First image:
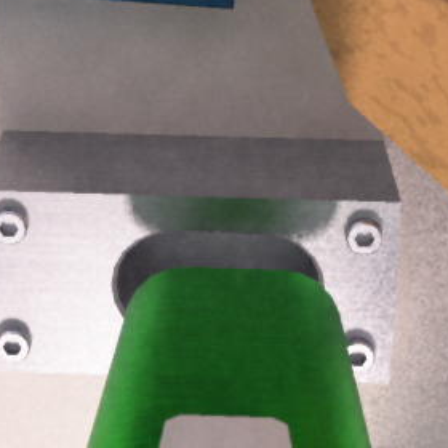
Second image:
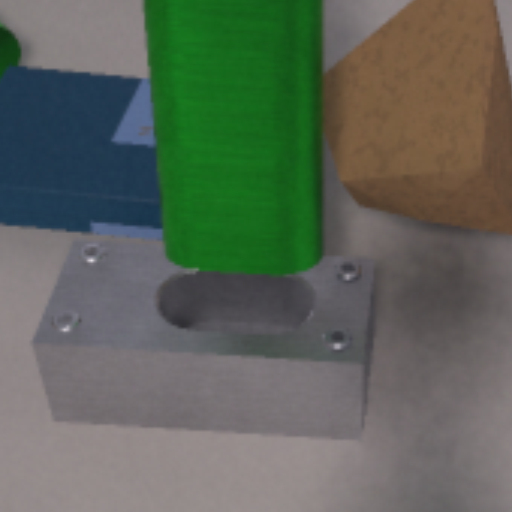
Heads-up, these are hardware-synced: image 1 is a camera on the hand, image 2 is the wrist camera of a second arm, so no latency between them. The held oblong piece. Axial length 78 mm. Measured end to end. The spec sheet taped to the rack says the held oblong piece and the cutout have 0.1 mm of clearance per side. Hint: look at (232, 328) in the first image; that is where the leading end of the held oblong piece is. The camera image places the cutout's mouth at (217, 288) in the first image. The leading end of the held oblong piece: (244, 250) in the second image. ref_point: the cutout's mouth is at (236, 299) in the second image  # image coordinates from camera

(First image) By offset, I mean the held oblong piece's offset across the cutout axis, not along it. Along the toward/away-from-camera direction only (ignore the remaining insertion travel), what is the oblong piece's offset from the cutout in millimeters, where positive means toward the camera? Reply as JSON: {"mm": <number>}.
{"mm": 0.9}
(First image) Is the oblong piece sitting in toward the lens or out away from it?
in
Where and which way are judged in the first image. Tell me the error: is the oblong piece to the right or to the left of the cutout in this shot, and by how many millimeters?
To the right, 2.5 millimeters
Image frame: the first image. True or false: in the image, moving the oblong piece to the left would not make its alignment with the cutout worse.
True
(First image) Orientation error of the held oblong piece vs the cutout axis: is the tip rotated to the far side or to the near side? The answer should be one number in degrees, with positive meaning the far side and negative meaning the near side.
+11.9
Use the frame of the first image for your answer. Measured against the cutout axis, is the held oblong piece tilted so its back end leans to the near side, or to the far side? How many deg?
near side, 11.9°
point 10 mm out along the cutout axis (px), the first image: (216, 322)
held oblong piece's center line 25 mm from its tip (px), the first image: (231, 399)
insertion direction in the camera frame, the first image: [0.03, -0.27, 0.96]
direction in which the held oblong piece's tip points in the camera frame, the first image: [0.03, -0.07, 1.00]
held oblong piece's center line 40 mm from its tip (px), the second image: (236, 59)
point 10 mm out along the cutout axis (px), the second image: (232, 263)
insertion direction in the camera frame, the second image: [-0.06, 0.71, 0.70]
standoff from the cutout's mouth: 12.9 mm
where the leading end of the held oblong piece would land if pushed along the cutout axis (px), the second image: (248, 297)
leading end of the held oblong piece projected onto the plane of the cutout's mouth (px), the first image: (233, 283)
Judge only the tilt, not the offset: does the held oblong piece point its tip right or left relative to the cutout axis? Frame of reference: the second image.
left
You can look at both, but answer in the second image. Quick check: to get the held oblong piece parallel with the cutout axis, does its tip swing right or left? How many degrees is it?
right, 2.4°
